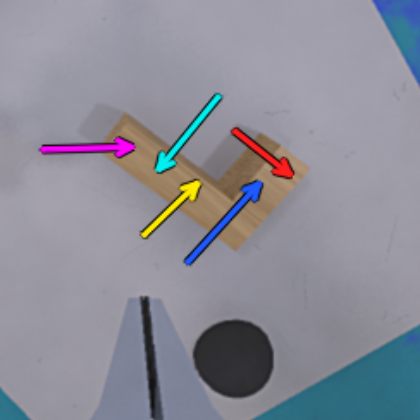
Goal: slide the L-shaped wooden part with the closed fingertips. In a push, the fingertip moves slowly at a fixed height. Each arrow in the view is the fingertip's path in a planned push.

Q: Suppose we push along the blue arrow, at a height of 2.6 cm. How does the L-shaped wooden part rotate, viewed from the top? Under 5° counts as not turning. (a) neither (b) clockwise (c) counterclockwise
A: c
